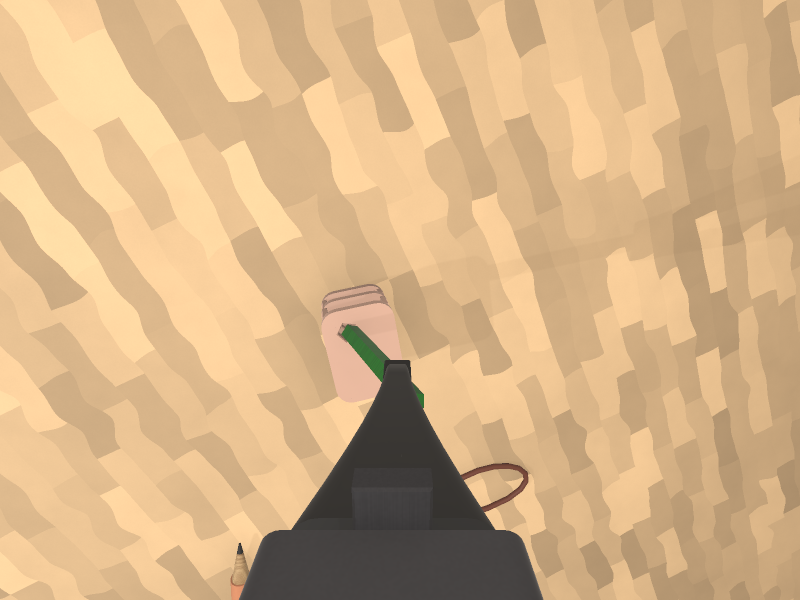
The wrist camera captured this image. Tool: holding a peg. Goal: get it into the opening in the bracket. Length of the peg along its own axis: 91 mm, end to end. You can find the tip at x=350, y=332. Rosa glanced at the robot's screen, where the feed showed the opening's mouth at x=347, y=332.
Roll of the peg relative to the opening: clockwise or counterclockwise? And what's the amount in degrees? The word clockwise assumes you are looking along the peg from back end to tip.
Clockwise, 9.8°
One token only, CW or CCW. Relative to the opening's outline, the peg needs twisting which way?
CCW
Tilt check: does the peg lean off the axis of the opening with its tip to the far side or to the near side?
Near side
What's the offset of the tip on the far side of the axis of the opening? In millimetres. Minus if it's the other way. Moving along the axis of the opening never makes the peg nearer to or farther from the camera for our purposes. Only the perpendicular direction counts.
-0.1
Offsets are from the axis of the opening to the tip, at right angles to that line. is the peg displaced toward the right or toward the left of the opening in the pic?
toward the right
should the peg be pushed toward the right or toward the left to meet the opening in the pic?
toward the left
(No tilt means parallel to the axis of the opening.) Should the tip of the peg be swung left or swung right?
It should be swung right.
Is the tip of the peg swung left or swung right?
It's swung left.
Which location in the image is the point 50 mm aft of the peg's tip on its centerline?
x=379, y=365
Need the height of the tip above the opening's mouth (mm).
1.5 mm
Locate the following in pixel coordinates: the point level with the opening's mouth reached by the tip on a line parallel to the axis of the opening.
x=350, y=331
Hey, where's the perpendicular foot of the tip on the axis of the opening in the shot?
x=348, y=333
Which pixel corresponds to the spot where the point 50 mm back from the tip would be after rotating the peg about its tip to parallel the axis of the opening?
x=356, y=366
